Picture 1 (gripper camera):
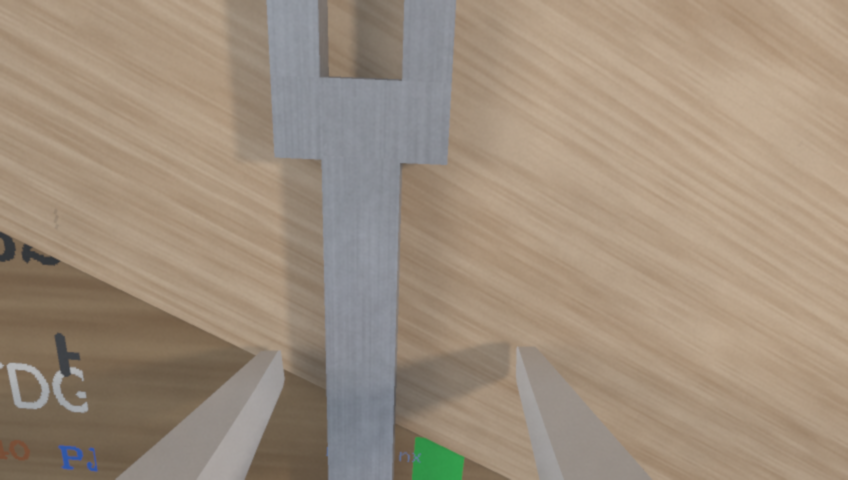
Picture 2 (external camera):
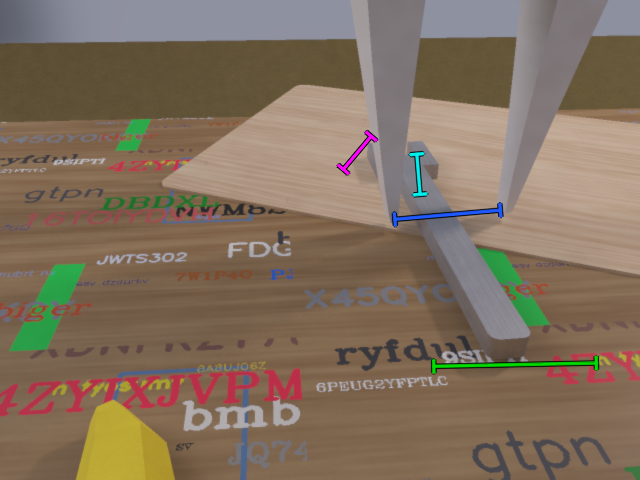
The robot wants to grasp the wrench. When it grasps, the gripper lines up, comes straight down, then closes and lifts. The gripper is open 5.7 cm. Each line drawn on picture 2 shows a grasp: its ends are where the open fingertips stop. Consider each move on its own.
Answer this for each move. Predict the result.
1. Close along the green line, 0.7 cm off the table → The fingers miss it, and close on air.
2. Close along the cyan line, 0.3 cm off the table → A finger hits the wrench on the way in.
